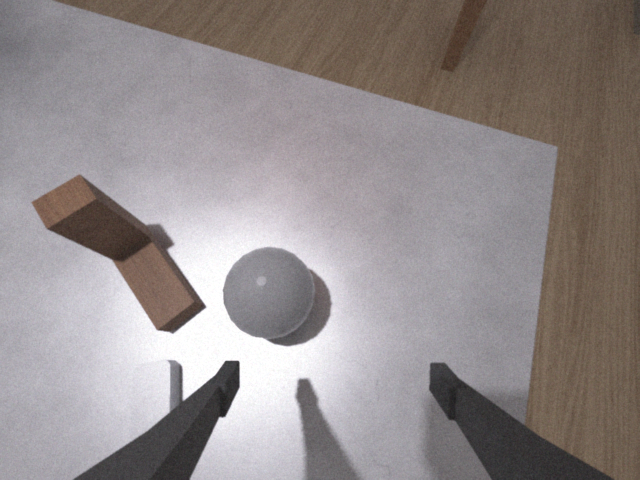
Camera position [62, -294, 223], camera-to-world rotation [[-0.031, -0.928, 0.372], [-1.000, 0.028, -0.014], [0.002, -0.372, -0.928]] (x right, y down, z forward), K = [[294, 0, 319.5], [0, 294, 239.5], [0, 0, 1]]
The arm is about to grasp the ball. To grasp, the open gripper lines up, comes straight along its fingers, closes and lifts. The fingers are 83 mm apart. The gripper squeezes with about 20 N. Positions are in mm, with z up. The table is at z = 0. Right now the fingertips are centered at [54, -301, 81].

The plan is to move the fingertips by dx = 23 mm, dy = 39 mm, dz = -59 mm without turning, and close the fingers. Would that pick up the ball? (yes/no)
no
